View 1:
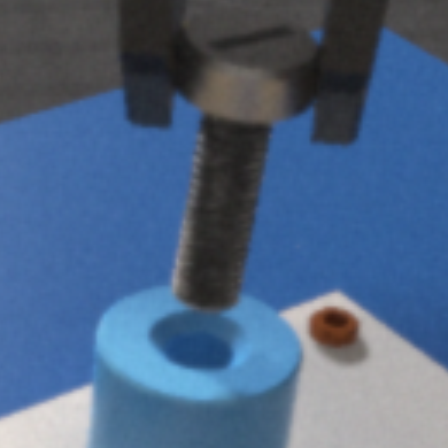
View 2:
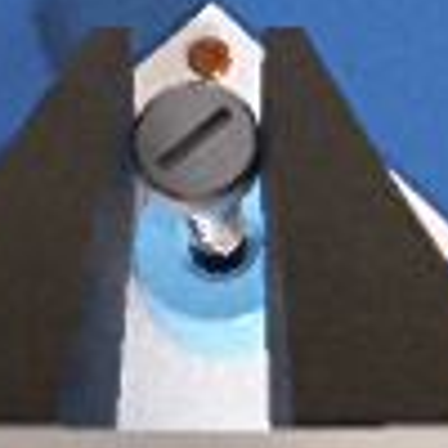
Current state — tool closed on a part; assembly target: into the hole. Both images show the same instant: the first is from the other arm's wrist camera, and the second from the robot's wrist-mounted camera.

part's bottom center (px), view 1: (205, 295)
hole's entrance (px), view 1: (200, 339)
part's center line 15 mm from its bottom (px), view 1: (233, 140)
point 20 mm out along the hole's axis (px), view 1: (225, 136)
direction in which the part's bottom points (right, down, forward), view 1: [-0.10, 0.79, 0.61]
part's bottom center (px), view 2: (216, 227)
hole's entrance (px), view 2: (217, 241)
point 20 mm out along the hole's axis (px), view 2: (210, 172)
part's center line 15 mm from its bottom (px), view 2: (204, 175)
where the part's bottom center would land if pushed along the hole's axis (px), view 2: (218, 241)
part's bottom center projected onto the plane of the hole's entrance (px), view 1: (199, 339)
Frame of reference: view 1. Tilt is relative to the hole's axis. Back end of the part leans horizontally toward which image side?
Right
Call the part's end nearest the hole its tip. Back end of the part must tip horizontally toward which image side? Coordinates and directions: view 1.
Left
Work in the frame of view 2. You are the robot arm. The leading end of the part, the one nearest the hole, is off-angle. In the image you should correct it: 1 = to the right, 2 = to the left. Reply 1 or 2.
2
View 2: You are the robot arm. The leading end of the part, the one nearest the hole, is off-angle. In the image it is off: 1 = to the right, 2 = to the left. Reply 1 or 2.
1
